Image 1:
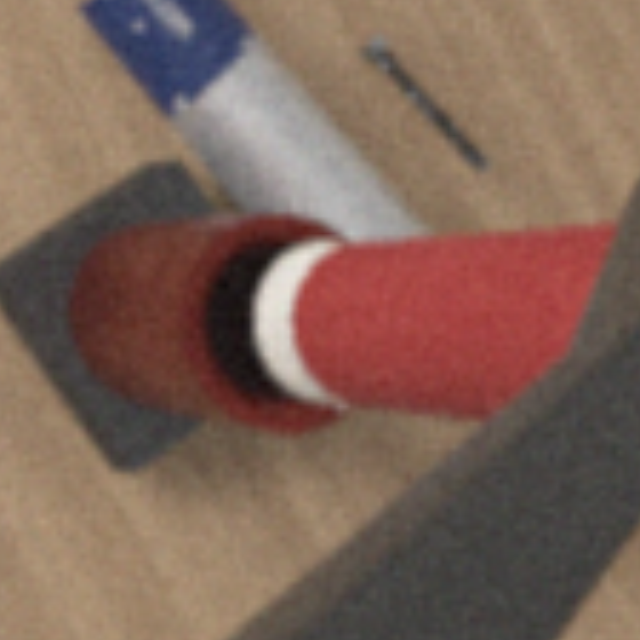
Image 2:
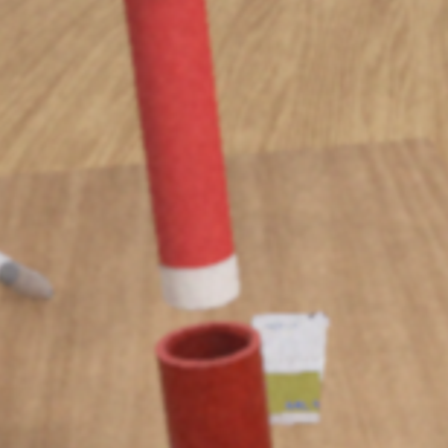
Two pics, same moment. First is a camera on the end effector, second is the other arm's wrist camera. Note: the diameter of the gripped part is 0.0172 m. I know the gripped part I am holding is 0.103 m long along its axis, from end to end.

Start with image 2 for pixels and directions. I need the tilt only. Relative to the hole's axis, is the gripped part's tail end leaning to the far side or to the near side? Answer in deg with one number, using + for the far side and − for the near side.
0

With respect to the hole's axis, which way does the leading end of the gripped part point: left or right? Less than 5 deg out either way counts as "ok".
ok

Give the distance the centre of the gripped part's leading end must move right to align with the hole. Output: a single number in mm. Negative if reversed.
0
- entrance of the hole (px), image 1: (286, 323)
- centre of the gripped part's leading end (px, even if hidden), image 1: (328, 323)
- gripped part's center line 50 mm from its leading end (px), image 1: (566, 328)
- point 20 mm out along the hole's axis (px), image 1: (358, 326)
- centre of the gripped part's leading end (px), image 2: (201, 297)
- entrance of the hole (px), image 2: (208, 342)
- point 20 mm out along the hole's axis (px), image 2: (199, 263)
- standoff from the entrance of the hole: 11 mm
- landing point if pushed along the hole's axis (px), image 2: (207, 342)
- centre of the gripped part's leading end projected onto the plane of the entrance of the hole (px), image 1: (288, 321)
